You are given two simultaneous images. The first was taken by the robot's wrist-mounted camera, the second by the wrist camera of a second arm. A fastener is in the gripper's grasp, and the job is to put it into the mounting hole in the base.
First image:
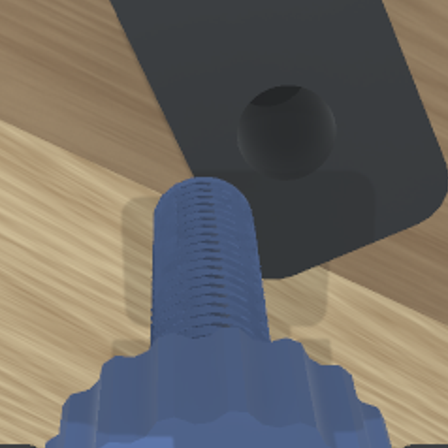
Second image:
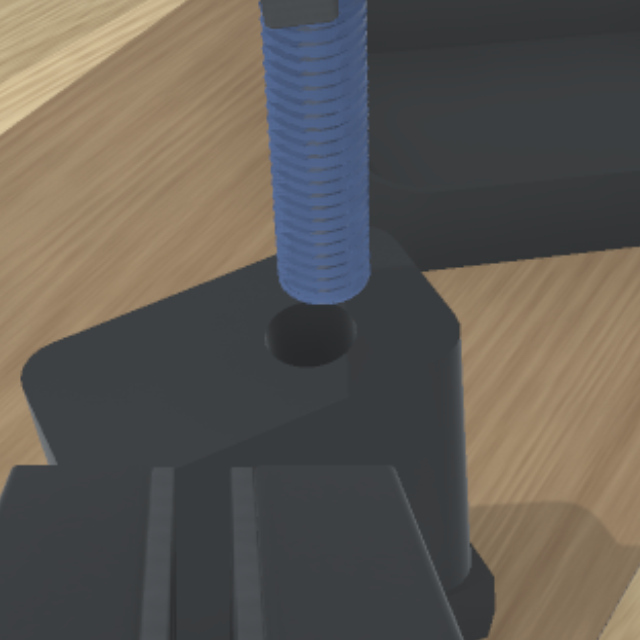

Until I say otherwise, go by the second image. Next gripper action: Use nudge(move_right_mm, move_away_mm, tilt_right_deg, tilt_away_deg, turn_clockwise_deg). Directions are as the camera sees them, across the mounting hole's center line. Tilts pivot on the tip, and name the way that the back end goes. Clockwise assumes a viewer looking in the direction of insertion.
nudge(-3.8, 15.7, -4, 0, 0)
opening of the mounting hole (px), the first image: (286, 133)
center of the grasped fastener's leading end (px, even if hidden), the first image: (203, 220)
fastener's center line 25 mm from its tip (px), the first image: (207, 296)
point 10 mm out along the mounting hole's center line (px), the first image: (291, 151)
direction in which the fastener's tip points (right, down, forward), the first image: [0.00, -0.45, 0.90]
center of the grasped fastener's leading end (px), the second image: (323, 274)
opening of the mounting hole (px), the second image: (310, 333)
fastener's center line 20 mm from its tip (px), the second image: (320, 183)
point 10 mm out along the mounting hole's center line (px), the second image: (305, 295)
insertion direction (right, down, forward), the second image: [0.15, 0.69, 0.71]
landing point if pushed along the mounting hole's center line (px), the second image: (338, 391)
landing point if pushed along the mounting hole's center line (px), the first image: (198, 161)
